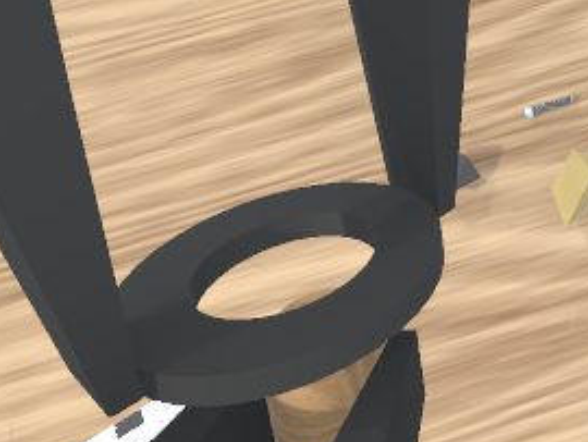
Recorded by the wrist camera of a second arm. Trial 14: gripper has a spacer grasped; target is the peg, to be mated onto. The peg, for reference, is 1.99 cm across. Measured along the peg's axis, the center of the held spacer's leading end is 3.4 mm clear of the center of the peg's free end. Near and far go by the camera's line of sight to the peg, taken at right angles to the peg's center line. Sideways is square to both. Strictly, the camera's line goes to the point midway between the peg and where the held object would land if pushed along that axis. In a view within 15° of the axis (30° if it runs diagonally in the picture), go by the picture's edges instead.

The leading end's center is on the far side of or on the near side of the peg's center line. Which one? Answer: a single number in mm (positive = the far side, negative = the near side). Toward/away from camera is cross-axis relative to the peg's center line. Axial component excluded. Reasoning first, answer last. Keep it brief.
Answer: Leading end at (291, 285), peg at (319, 318)
Gap along the axis ≈ 3.4 mm
Pushed straight on, it lands at (295, 302)
Its miss has a component of 23.5 px to the far side
Scale that way ≈ 3.5 px/mm
Offset = 23.5 / 3.5 = 6.7 mm
Answer: 6.7
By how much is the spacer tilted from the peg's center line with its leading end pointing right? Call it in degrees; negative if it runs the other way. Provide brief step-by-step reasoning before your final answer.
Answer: Leading end at (291, 285)
10 mm back along its center line: (281, 235)
If it were straight, that would be at (282, 235)
The difference has a component of 0.7 px left
At about 6.67 px/mm, that's 0.7 / 6.67 = 0.1 mm
Its tail end leans asin(0.1 / 10) = 1° that way, so its leading end points right
Answer: 1
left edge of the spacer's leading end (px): (112, 343)
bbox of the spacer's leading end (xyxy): [112, 204, 443, 407]
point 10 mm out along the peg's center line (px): (310, 267)
